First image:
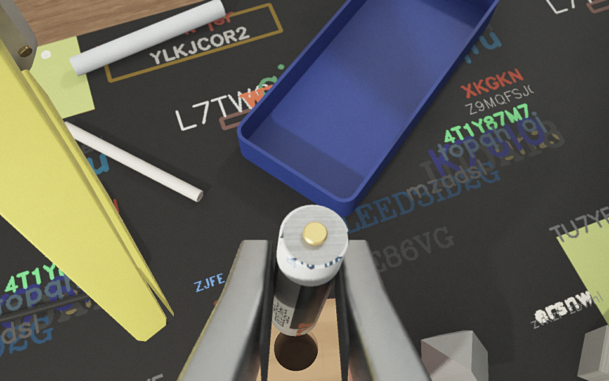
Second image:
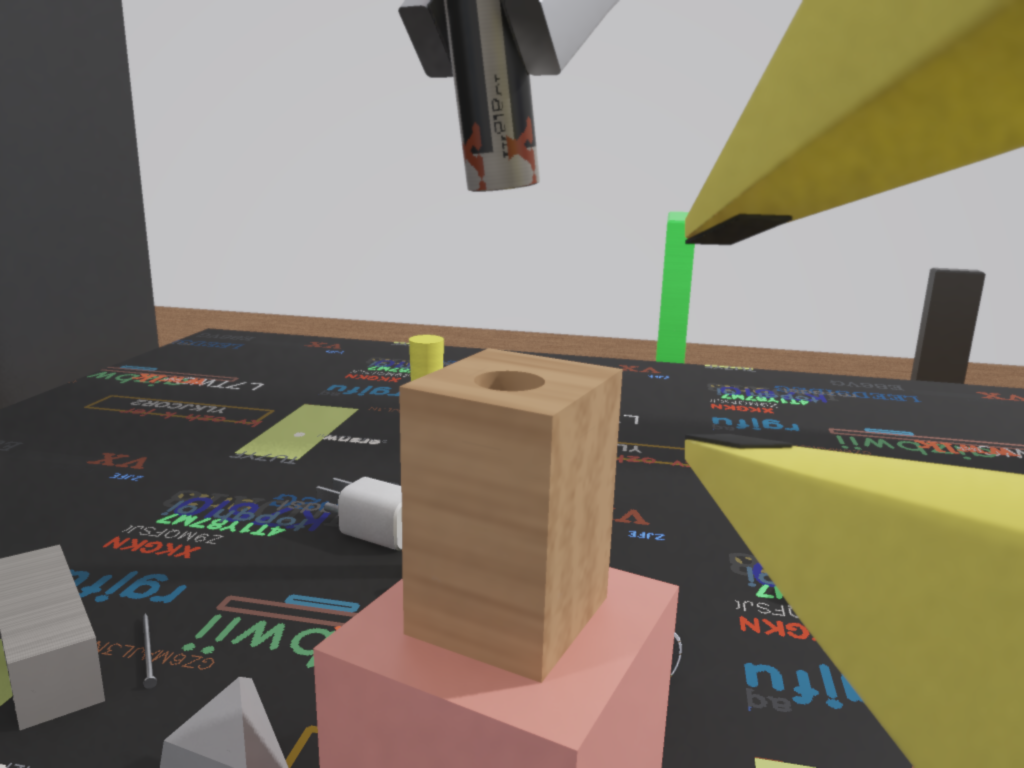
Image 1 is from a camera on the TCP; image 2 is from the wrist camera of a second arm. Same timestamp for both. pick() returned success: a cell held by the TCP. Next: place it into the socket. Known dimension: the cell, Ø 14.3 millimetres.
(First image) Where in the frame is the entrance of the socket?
[296, 347]
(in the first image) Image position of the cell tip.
[294, 311]
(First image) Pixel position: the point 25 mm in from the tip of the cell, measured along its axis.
[302, 279]
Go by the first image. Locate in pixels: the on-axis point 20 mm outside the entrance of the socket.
[295, 337]
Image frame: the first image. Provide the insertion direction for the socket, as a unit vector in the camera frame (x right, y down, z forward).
[0.00, 0.41, 0.91]
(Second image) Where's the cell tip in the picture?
[503, 187]
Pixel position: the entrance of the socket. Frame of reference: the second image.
[509, 380]
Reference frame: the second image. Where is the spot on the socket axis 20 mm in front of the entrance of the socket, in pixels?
[511, 287]
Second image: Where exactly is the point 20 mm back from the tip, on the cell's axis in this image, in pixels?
[491, 77]
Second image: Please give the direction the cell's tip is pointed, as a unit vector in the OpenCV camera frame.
[0.11, 0.94, 0.32]
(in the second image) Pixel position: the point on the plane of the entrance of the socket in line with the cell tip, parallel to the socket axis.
[499, 384]
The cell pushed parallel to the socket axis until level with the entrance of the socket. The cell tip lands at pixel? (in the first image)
[296, 336]
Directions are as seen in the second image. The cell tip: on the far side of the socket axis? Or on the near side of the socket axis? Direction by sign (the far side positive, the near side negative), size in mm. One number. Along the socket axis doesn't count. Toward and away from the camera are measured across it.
-3
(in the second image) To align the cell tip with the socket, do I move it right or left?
right
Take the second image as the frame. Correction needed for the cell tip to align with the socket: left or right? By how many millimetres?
right, 2 mm
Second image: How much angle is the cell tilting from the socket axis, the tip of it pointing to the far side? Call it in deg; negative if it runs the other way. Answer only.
+2
